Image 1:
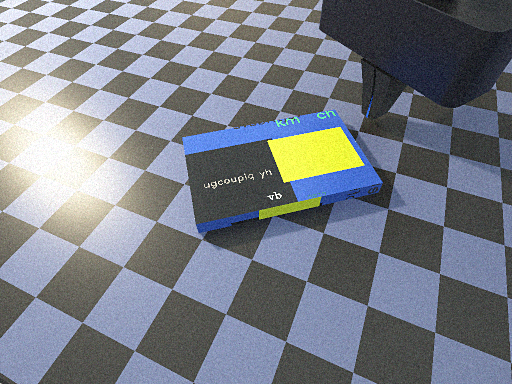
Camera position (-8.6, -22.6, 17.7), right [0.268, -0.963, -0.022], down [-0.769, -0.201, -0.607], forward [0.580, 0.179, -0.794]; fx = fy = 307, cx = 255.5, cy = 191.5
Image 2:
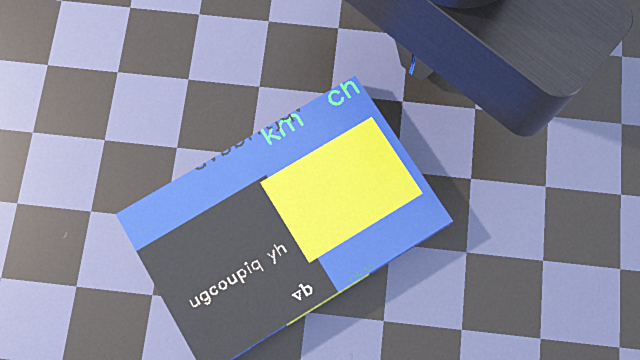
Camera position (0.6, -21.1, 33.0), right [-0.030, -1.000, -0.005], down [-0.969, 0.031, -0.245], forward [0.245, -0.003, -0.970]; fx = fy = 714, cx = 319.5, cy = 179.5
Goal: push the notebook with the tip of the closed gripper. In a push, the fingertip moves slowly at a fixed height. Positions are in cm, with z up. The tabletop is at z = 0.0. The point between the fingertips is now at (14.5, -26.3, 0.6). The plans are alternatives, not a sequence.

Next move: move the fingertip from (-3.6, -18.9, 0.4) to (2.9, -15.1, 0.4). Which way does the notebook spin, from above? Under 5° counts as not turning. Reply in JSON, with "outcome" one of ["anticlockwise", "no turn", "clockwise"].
{"outcome": "clockwise"}

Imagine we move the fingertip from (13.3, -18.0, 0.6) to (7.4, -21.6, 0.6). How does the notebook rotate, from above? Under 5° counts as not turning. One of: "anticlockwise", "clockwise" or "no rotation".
clockwise

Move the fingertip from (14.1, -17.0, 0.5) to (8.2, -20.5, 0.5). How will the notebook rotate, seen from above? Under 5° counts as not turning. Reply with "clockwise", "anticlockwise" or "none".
clockwise

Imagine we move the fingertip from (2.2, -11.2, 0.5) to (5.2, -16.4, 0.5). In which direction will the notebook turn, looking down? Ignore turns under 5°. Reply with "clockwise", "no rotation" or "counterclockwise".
no rotation

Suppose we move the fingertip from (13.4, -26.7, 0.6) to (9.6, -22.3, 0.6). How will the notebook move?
It slides along with almost no turn.

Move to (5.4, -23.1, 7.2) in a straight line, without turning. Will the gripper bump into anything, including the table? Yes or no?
No

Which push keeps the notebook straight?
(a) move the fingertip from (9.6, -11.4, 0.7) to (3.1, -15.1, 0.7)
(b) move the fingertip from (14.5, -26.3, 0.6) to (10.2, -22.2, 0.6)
(b)

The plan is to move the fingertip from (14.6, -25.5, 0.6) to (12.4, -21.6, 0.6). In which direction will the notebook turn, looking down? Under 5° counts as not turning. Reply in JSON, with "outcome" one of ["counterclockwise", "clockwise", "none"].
{"outcome": "counterclockwise"}

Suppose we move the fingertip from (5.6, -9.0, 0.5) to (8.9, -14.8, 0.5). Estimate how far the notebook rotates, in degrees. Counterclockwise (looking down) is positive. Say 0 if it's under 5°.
-17

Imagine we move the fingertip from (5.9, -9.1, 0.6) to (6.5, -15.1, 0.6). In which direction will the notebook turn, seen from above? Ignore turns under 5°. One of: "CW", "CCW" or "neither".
neither

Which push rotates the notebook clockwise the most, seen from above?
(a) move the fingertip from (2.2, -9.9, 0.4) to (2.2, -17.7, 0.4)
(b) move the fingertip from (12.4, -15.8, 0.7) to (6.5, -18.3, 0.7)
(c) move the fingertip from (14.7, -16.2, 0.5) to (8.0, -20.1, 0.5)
(c)

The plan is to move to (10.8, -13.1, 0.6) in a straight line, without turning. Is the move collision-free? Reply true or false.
false
